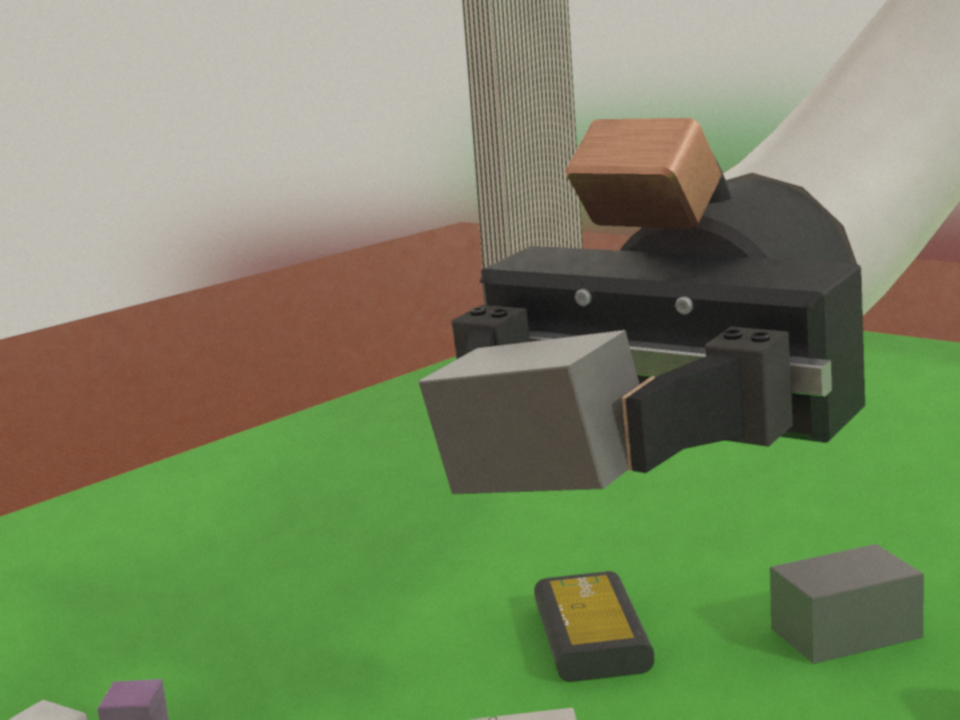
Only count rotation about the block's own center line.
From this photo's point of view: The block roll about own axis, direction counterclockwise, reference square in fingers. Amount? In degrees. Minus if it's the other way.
11

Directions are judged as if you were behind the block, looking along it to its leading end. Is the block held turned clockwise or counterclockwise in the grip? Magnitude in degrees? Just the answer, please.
Clockwise, 11°

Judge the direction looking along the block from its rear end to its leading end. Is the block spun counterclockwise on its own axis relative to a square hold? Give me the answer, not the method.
No
